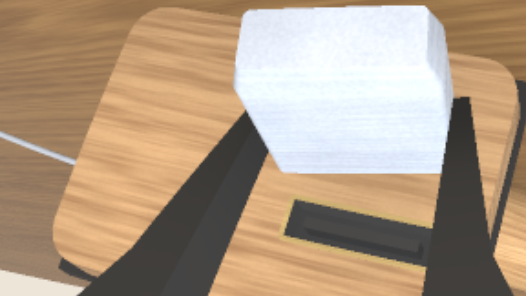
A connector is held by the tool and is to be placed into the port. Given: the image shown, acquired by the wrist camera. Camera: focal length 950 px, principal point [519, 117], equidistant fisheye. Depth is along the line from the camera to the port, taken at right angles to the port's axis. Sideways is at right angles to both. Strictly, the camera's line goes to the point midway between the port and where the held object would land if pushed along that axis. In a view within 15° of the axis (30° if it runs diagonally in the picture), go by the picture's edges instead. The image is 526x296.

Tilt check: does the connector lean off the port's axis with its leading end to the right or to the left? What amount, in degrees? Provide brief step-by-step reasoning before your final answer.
Leading end at [372, 156]
30 mm back along its center line: [347, 83]
If it were straight, that would be at [339, 90]
The difference has a component of 10.0 px to the right
At about 5.7 px/mm, that's 10.0 / 5.7 = 1.8 mm
Its rear end leans asin(1.8 / 30) = 3° that way, so its leading end points to the left
=> 3° left

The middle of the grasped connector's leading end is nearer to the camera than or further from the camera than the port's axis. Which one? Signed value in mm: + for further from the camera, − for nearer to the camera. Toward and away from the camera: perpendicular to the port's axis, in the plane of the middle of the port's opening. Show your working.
Leading end at [372, 156], port at [359, 232]
Gap along the axis ≈ 2.6 mm
Pushed straight in, it lands at [375, 161]
Its miss has a component of 53.7 px further from the camera
Scale that way ≈ 4.52 px/mm
Offset = 53.7 / 4.52 = 11.9 mm
=> 11.9

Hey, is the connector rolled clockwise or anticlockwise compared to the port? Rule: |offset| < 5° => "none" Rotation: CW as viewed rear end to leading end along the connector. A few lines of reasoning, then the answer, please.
Across its leading end, its midline runs from [299, 157] to [447, 156]
Matched to the port, that would run from [303, 141] to [445, 171]
So it's rolled about 13° anticlockwise
=> anticlockwise

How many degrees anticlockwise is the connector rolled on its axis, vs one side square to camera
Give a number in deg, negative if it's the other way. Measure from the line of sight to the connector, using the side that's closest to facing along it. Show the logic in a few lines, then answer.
Across its leading end, its midline runs from [299, 157] to [447, 156]
Square to the camera, that would run from [301, 181] to [443, 131]
So it's rolled about 21° clockwise
=> -21

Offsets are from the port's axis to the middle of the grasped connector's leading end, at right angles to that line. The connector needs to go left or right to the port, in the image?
Left

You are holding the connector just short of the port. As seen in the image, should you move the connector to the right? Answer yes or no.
No

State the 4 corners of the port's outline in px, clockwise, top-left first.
[294, 199], [438, 229], [428, 267], [283, 235]

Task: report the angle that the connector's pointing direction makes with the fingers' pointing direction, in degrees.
54

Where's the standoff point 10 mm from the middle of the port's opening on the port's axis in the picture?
[348, 216]

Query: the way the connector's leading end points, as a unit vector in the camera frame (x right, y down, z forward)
[0.01, 0.46, 0.89]

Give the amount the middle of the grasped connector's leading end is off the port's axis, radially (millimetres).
15.6
